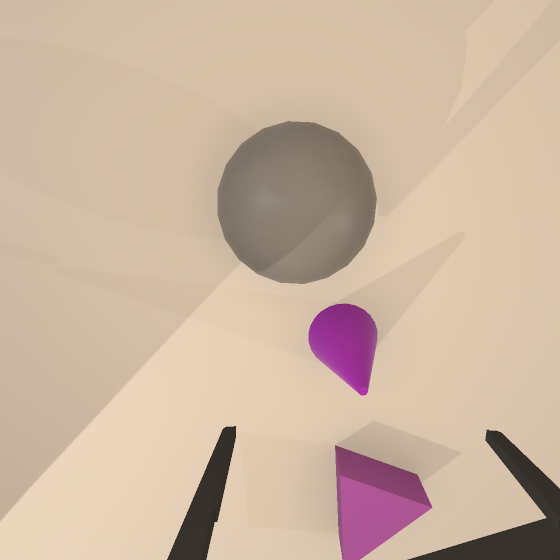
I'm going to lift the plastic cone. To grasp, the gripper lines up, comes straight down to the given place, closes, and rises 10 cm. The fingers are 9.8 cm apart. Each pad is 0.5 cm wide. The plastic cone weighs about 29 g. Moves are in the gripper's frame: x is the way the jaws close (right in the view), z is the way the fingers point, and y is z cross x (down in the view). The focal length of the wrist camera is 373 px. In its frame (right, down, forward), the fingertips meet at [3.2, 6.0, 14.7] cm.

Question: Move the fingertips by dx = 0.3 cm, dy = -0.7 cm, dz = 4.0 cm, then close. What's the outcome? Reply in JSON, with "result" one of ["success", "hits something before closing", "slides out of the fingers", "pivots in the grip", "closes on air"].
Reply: {"result": "success"}
